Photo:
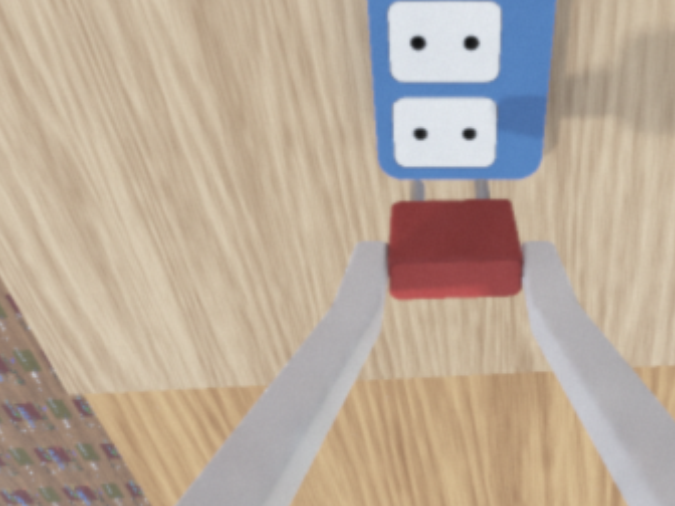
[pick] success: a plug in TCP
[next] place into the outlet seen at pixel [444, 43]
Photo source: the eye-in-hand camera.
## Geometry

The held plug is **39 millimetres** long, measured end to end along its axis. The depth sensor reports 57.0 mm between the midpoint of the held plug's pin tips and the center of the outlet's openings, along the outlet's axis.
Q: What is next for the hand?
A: Swing the plug's back end 2° left, pivoting on its tip. Move the plug 1.6 mm left and 19.8 mm to the near side. Then guide it straight in.
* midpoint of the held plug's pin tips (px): (449, 183)
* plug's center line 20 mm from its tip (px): (452, 228)
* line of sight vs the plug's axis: 37°
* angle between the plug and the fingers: 10°
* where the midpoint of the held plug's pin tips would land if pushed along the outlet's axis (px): (448, 91)
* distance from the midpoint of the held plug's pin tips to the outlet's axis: 19.8 mm
